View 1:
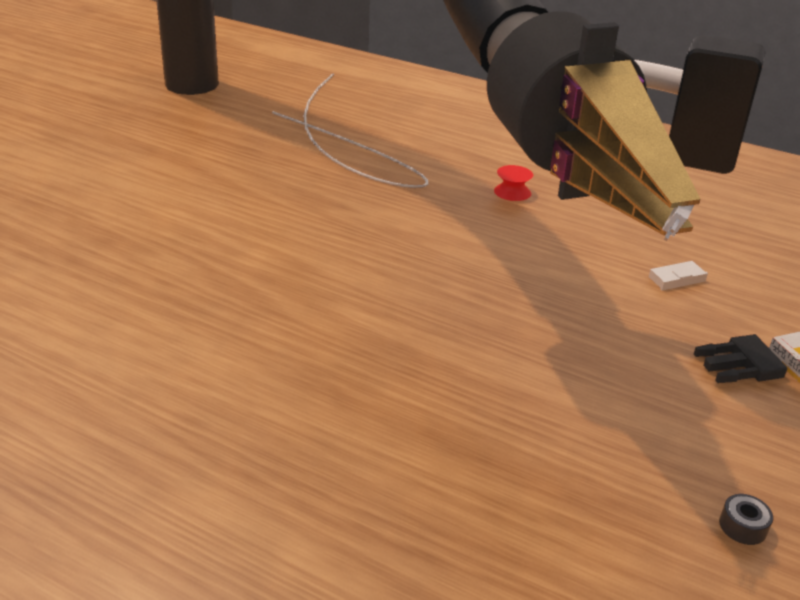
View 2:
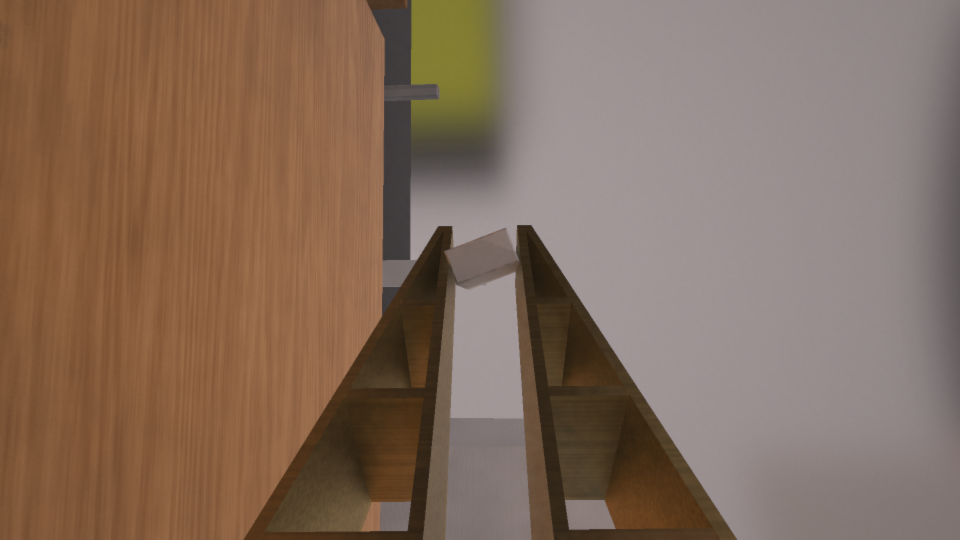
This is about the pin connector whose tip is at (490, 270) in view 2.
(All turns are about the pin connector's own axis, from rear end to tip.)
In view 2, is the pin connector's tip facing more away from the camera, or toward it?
Away
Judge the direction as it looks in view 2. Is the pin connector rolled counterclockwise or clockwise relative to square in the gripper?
Counterclockwise
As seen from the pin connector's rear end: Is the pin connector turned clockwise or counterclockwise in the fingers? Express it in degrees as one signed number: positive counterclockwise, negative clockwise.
20
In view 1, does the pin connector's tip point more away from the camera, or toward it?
Toward
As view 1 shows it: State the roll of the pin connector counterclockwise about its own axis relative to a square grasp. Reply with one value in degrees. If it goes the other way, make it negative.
-20
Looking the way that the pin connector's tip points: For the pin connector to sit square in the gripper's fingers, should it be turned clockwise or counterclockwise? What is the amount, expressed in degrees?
20 degrees clockwise
